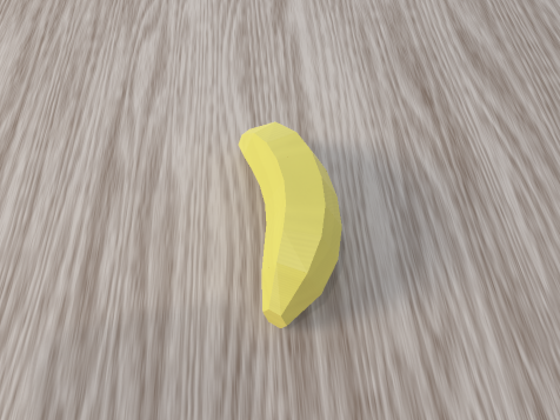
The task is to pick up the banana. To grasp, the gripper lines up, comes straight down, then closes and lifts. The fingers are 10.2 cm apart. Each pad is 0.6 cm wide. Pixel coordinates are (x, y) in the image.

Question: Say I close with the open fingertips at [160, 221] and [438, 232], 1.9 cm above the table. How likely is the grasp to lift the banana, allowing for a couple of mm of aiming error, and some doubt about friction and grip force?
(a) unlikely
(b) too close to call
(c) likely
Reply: b
